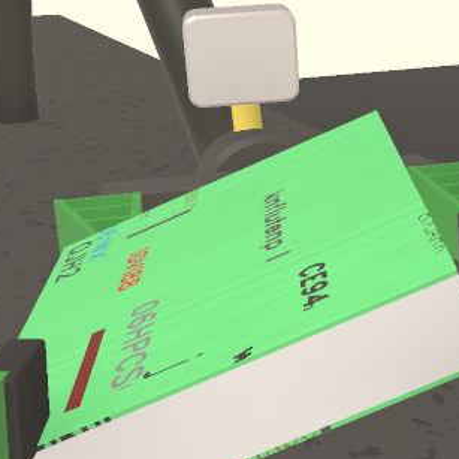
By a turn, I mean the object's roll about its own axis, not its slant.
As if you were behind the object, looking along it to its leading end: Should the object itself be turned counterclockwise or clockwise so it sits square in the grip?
Clockwise
